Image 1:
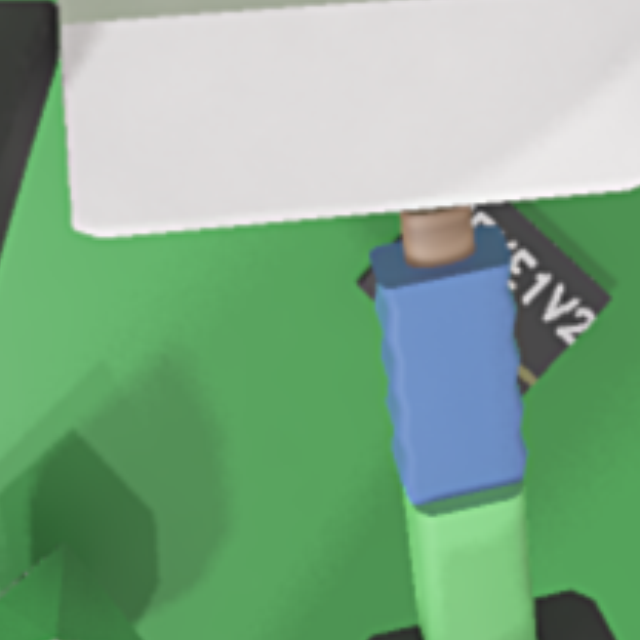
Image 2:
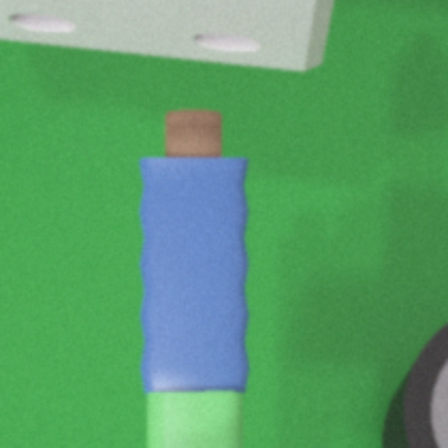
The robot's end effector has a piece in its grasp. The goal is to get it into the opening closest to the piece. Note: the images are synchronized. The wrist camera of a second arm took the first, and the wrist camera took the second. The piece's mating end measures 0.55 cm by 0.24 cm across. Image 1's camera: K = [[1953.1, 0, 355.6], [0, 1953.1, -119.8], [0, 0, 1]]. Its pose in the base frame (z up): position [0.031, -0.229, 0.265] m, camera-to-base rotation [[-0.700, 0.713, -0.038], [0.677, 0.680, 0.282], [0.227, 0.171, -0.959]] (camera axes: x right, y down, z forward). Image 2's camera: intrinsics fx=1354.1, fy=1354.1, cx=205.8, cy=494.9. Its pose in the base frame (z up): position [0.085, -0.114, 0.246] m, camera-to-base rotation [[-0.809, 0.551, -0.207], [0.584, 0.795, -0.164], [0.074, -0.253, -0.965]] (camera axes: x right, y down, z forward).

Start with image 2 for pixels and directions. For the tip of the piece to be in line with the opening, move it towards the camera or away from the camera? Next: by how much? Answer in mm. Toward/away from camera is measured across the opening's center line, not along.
Away, 0.1 mm
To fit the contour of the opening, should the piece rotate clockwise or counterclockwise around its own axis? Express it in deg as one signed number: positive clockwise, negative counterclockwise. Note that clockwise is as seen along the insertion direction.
-1
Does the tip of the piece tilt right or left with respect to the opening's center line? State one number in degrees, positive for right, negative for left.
-7
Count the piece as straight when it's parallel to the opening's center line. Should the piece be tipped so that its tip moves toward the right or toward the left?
Its tip should move toward the right.
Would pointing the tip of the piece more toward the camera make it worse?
Yes
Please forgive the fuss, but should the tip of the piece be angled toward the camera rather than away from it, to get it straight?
No
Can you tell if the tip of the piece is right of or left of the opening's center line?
Left
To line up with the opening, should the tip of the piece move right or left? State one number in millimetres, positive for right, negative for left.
2.4
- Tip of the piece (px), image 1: (435, 204)
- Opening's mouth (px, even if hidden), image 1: (466, 109)
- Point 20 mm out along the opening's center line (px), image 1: (463, 341)
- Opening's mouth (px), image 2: (226, 42)
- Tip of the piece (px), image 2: (193, 112)
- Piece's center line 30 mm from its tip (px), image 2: (195, 419)
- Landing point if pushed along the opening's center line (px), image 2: (202, 39)
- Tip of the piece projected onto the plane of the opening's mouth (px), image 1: (435, 112)
